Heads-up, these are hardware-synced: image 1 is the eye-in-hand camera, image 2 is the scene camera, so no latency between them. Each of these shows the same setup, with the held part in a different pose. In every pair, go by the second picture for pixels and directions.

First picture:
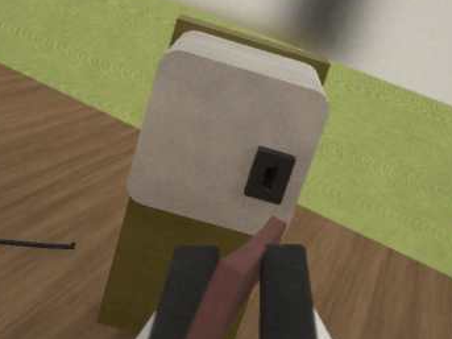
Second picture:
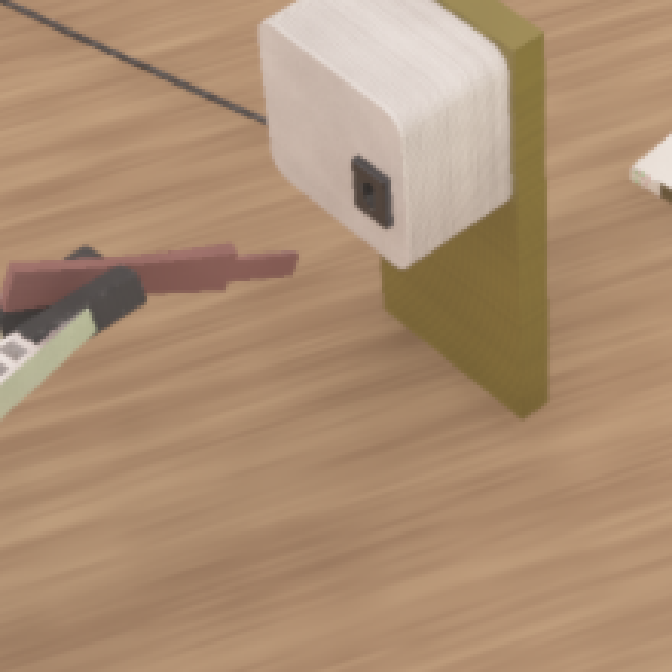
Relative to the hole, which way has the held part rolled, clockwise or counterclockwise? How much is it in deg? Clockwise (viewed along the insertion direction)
clockwise, 5.0°
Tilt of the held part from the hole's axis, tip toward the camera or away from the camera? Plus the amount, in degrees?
away, 7.6°
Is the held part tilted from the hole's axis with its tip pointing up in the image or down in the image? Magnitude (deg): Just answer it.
down, 24.4°
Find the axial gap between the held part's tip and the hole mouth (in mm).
25.7 mm

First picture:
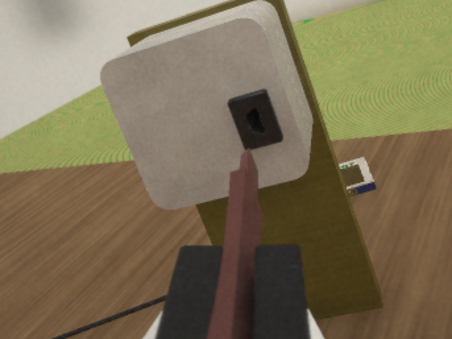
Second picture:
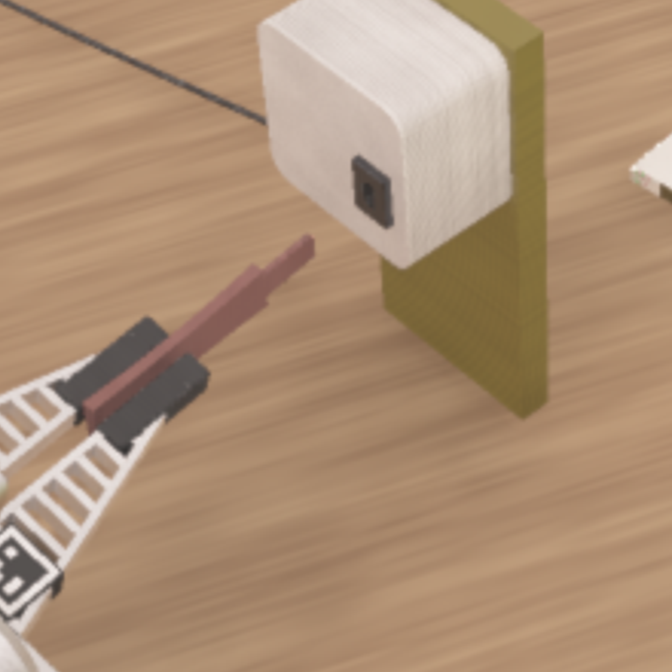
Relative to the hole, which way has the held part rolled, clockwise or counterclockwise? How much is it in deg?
counterclockwise, 0.1°
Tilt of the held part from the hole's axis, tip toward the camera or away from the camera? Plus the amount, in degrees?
away, 4.5°
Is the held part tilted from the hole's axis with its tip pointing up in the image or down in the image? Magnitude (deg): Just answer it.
up, 5.9°
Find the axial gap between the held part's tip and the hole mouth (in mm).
18.4 mm

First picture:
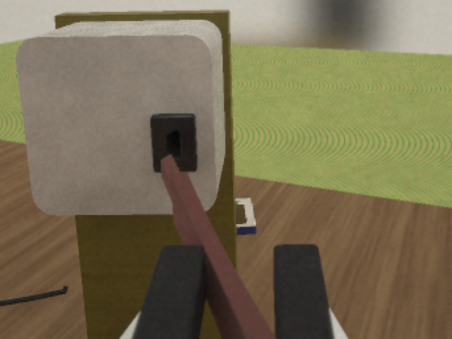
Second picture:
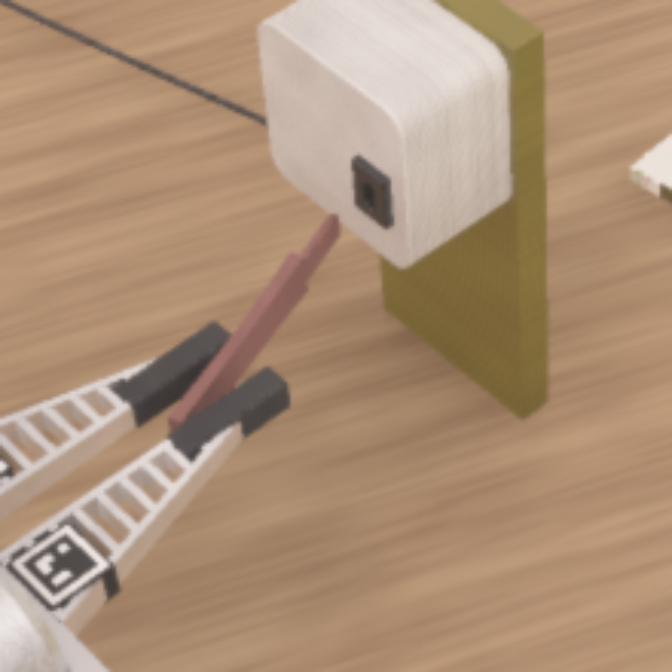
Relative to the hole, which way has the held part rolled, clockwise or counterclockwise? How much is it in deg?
0.0°
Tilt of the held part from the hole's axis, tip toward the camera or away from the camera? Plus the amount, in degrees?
away, 12.3°
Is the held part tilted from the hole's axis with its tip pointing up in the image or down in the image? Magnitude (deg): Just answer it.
up, 16.8°
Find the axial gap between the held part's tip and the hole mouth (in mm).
10.7 mm

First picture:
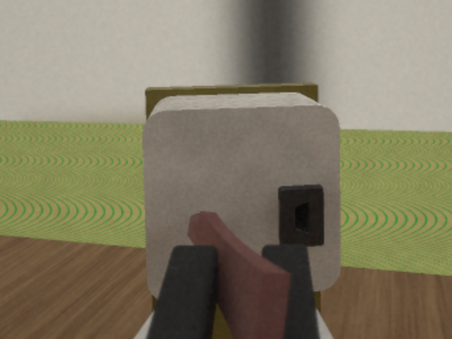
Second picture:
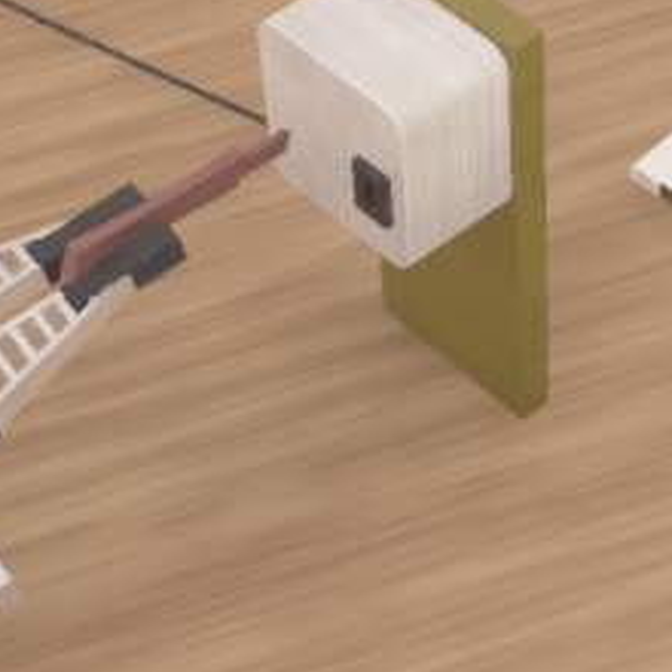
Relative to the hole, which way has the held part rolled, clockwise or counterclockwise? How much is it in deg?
clockwise, 11.7°
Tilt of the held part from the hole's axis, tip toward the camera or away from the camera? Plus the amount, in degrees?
away, 13.1°
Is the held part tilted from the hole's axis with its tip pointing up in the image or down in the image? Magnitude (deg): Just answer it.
down, 0.8°
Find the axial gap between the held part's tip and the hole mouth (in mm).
2.1 mm

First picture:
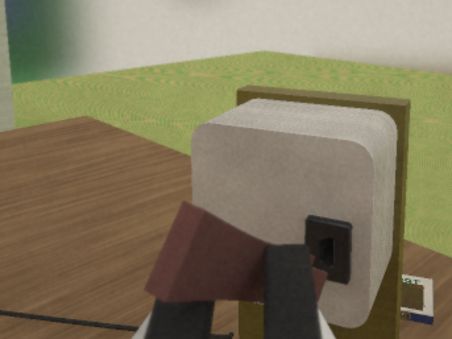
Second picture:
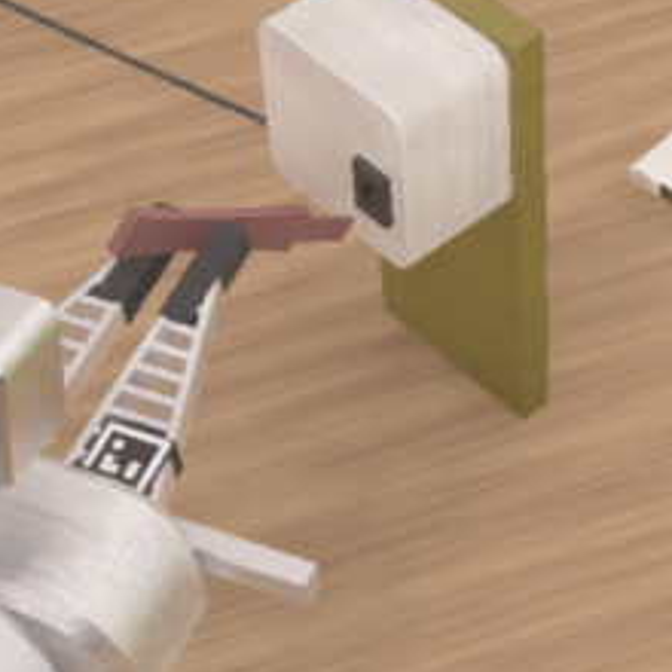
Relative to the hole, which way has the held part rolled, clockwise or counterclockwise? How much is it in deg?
clockwise, 10.1°
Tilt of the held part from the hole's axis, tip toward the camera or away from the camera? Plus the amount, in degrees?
away, 27.0°
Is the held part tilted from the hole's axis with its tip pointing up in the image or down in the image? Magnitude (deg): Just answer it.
down, 20.6°
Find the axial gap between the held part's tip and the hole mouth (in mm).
8.1 mm

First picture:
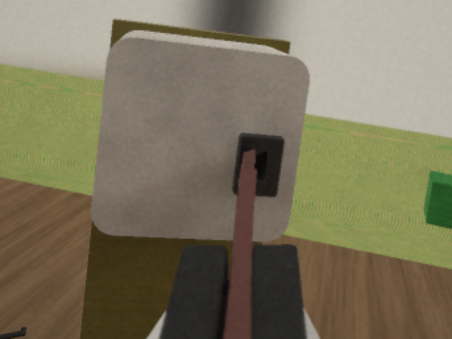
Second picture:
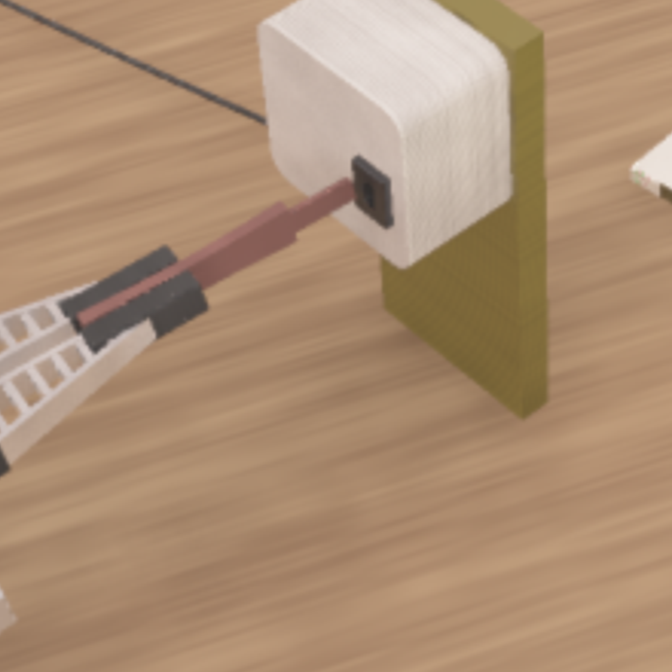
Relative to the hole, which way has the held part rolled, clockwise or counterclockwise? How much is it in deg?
counterclockwise, 1.0°
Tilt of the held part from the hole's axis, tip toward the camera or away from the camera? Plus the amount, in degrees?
toward, 12.8°
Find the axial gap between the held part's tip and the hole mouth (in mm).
2.2 mm
